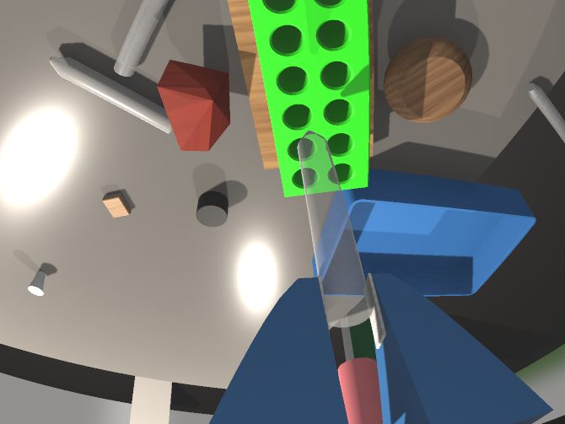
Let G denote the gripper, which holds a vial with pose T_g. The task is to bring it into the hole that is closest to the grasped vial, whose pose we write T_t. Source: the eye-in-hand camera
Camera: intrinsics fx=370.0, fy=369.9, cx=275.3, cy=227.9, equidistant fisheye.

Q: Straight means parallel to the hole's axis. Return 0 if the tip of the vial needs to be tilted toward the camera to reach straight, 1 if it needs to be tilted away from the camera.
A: 0
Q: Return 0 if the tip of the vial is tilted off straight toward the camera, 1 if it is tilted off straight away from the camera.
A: 1
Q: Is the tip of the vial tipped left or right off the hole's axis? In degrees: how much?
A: 1.0° left
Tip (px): (309, 133)
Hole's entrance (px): (298, 117)
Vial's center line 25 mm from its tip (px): (316, 162)
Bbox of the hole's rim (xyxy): [284, 104, 312, 128]
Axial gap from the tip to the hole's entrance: 1.68 cm
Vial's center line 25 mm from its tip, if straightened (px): (315, 165)
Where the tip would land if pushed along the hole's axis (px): (305, 115)
